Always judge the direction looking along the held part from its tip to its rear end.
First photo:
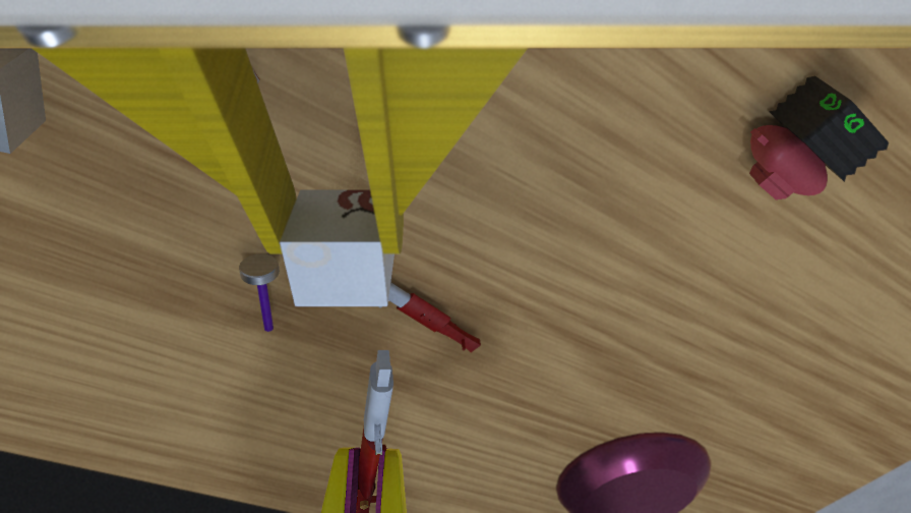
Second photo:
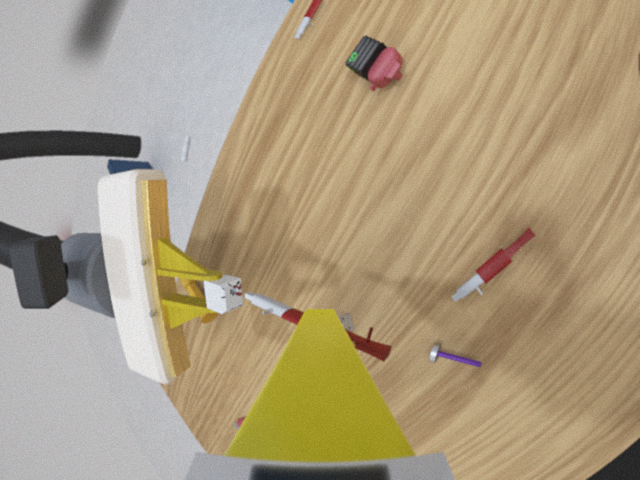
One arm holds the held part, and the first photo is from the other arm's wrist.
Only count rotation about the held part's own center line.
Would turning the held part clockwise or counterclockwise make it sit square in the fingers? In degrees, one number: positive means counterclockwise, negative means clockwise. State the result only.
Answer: -9
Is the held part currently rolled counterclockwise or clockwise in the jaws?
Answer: Counterclockwise
